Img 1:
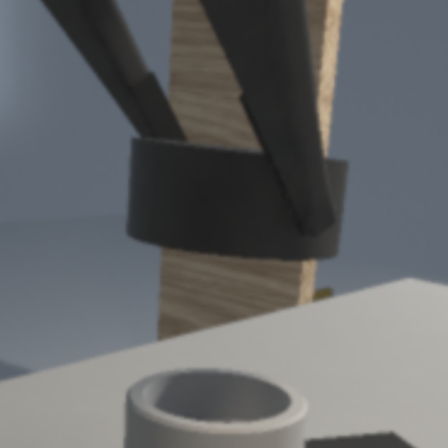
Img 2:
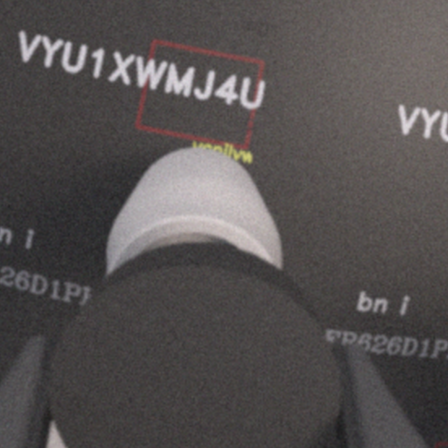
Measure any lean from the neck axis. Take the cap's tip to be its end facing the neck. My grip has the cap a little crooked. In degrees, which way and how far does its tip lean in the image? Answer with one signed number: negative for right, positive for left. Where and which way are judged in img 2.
-2°
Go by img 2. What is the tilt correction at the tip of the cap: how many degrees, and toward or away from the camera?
2° toward the camera
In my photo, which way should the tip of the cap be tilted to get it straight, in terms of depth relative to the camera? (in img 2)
Toward the camera
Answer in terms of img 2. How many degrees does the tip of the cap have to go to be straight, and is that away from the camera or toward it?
2°, toward the camera
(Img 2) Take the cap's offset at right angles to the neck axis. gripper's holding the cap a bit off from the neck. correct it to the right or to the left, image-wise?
to the left
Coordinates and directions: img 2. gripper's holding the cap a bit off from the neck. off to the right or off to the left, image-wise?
to the right
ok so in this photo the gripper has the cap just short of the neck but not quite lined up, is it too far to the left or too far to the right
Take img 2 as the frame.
too far to the right
